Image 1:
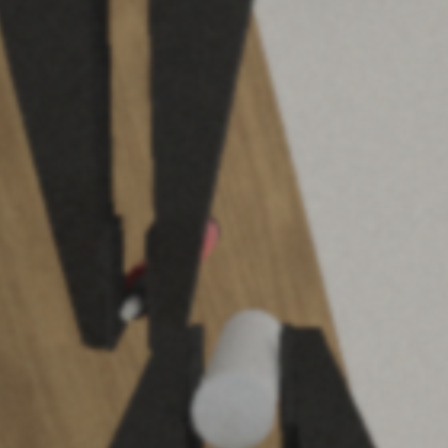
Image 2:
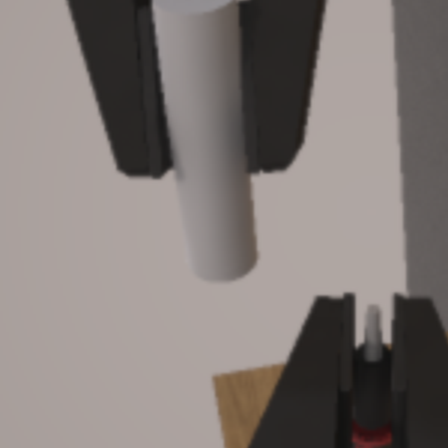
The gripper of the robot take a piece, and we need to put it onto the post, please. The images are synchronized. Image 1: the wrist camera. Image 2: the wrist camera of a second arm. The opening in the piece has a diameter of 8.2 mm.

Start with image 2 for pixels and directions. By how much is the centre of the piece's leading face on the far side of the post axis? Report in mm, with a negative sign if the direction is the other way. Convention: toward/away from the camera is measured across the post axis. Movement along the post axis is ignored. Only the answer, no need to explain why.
+5.5

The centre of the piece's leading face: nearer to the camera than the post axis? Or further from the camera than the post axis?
Further

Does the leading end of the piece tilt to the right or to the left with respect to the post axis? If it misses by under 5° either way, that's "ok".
ok

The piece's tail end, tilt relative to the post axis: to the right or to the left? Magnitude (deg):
0°

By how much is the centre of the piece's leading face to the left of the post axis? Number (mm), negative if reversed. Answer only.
+23.3

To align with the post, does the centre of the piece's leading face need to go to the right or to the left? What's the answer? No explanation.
Right
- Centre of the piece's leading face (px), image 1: (252, 340)
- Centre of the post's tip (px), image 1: (126, 314)
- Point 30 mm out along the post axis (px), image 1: (95, 348)
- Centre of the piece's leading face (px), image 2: (222, 259)
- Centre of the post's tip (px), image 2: (373, 308)
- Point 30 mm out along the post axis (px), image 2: (375, 158)
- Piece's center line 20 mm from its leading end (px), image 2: (211, 158)
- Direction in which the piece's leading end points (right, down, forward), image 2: [-0.01, 0.76, 0.65]
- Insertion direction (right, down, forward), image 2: [-0.01, 0.76, 0.65]
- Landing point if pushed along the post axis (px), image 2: (226, 292)
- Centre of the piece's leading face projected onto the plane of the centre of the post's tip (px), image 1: (254, 332)

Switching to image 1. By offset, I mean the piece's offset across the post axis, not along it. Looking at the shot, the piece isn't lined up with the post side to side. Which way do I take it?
Left
